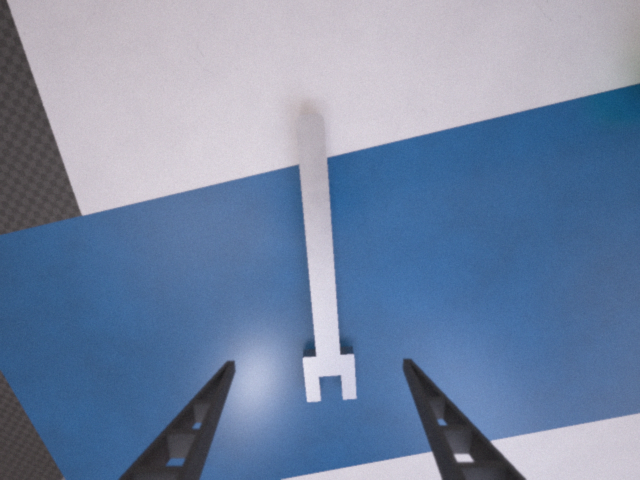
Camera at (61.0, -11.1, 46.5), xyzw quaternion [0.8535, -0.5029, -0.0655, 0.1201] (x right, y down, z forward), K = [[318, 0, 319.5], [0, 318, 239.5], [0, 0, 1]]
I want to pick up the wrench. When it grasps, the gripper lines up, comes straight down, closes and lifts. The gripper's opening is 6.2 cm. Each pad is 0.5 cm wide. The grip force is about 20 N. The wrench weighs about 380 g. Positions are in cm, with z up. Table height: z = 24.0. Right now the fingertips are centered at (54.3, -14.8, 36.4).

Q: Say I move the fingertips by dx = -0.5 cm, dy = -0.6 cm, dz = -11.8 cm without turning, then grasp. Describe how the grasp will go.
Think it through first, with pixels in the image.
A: Open fingertips: (279, 269) and (363, 268)
Their height above the table: 0.6 cm
Way in: clear.
The fingers overlap it by 0.5 cm from their tips.
Width at the pads: 1.8 cm
Once gripped, the pads press on it head-on.
Weight: about 380 g
Center of mass: (322, 285), 1.4 cm horizontally from the middle of where it's gripped
The pads can hold that.
Answer: It's held firmly, and lifts cleanly.
